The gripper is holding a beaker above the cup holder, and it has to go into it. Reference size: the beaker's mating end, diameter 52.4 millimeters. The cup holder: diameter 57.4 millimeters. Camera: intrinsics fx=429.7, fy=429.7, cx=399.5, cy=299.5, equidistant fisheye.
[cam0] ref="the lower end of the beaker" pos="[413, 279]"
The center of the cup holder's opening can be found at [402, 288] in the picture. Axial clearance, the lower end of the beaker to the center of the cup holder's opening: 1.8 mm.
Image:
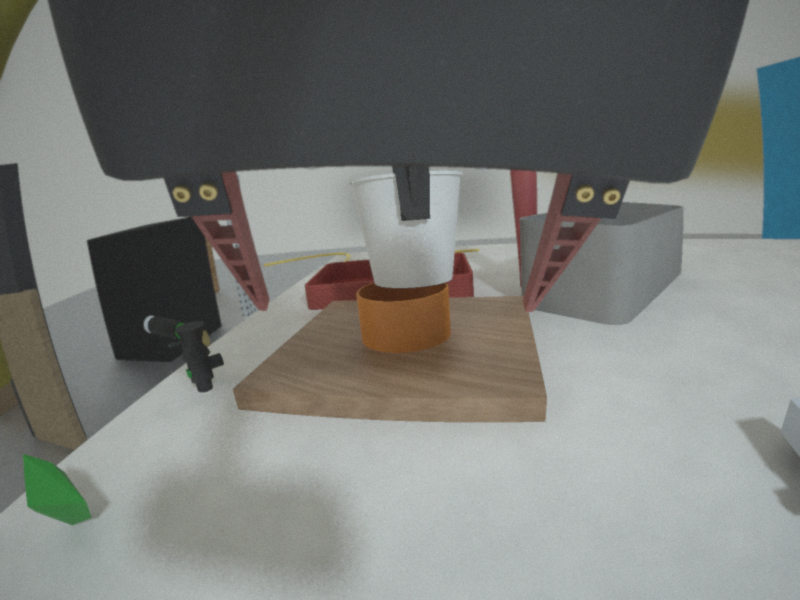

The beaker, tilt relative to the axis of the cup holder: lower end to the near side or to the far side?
Near side

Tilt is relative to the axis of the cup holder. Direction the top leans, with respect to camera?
Away from the camera.

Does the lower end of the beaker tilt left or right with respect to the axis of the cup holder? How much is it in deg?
1 deg left

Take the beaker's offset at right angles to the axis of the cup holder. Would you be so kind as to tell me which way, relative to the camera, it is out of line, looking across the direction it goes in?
Away from the camera

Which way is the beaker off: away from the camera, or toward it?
away
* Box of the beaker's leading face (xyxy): [375, 273, 452, 287]
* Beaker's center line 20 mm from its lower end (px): [411, 250]
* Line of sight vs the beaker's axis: 80 deg
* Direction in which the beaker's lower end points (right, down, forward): [0.08, 0.97, 0.22]
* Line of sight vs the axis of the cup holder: 75 deg
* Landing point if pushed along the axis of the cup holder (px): [413, 282]
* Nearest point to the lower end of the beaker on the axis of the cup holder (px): [401, 285]
